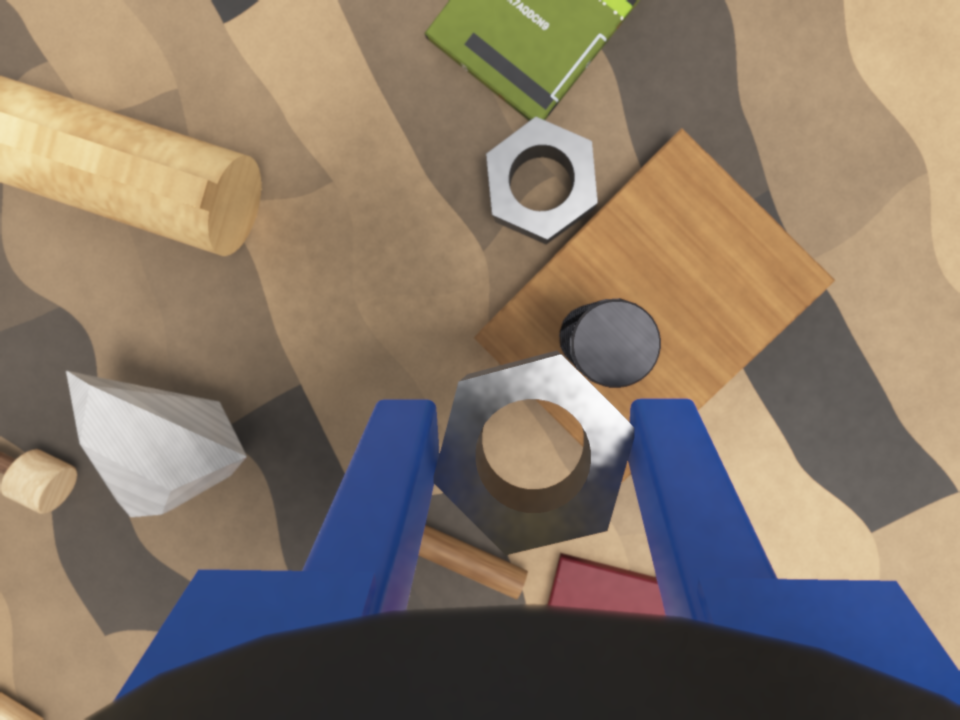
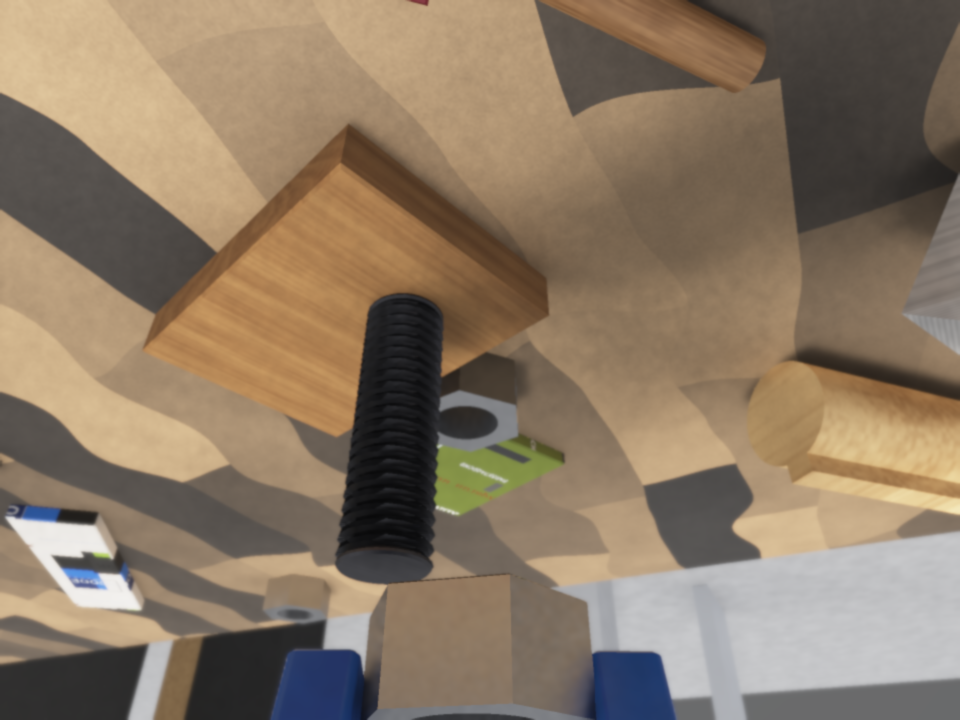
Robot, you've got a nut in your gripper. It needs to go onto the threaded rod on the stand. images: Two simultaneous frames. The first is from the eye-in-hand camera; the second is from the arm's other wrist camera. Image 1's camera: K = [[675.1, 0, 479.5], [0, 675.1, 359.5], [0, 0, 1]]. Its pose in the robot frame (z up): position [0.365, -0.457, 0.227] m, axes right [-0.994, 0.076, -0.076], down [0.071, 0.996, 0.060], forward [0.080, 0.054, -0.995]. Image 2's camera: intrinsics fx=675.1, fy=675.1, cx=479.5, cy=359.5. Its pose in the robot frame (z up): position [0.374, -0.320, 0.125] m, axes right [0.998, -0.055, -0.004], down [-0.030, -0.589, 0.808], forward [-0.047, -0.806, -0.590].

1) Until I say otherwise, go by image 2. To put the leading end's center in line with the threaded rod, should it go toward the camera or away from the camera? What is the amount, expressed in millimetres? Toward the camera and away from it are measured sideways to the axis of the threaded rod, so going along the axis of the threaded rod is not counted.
19.8 mm away
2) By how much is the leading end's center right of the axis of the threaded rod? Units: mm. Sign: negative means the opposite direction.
16.7
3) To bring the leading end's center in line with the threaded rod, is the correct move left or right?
Left
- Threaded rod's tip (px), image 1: (616, 344)
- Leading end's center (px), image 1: (532, 439)
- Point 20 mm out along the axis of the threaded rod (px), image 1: (629, 347)
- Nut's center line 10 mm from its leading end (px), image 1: (532, 448)
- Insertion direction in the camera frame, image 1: [0.08, -0.06, 1.00]
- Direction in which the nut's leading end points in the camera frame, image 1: [0.08, -0.06, 1.00]
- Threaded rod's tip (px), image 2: (383, 570)
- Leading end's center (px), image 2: (474, 608)
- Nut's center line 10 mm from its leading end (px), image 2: (474, 674)
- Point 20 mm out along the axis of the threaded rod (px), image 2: (373, 680)
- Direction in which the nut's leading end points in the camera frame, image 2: [0.00, -0.81, 0.59]
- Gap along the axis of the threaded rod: 12.6 mm
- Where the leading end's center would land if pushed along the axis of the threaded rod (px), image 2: (475, 535)
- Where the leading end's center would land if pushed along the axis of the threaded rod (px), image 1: (532, 429)
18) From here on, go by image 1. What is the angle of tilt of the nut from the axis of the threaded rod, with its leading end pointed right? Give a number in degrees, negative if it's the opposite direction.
0
